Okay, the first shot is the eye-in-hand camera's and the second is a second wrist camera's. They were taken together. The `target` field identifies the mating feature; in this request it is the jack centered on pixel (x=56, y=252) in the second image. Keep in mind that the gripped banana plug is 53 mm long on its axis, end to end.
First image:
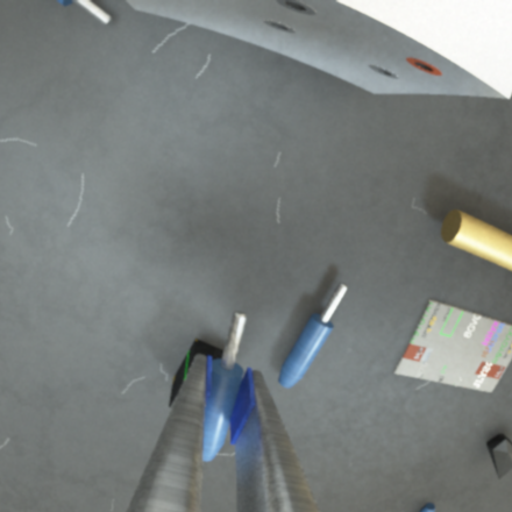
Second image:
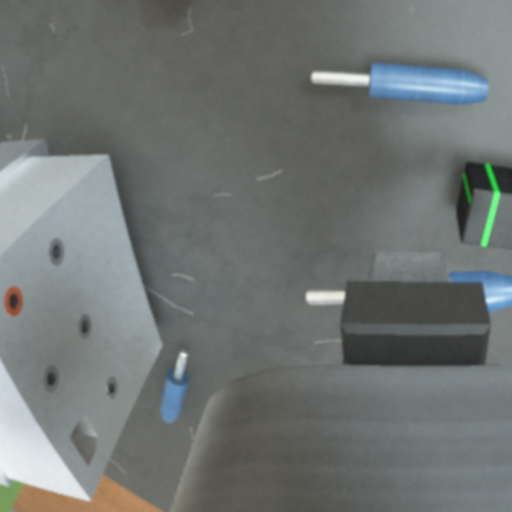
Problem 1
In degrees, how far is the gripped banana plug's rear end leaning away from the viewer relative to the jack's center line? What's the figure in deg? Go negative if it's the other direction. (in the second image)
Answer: -8
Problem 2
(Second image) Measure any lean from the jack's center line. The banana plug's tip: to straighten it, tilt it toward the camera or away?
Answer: Toward, by 8°.
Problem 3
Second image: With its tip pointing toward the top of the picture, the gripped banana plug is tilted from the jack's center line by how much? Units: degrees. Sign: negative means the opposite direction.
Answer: -2
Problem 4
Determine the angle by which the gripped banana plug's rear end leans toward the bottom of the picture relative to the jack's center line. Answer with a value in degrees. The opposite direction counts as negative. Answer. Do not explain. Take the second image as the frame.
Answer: -2
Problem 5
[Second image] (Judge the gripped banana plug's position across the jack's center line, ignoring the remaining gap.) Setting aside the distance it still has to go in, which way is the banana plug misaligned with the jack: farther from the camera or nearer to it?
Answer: Farther
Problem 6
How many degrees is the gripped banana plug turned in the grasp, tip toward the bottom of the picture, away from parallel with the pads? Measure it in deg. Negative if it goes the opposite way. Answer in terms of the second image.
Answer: 7
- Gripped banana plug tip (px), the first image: [240, 312]
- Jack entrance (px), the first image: [383, 71]
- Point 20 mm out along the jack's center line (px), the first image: [355, 142]
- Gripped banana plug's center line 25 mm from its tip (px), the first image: [221, 387]
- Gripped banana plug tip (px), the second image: [307, 296]
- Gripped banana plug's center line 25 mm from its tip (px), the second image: [403, 294]
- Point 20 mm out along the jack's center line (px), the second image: [112, 255]
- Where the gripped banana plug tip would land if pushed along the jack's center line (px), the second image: [67, 283]
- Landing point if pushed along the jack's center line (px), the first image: [344, 53]
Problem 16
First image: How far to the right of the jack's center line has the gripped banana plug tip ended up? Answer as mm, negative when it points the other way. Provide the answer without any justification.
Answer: -10.5
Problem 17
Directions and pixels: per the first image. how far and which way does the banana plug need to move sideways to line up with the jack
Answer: 10.5 mm right
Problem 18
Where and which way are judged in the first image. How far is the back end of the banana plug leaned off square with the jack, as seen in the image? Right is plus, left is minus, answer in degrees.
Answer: 8°
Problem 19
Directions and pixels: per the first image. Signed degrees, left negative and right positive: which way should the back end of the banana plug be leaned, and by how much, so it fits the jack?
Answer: -8°
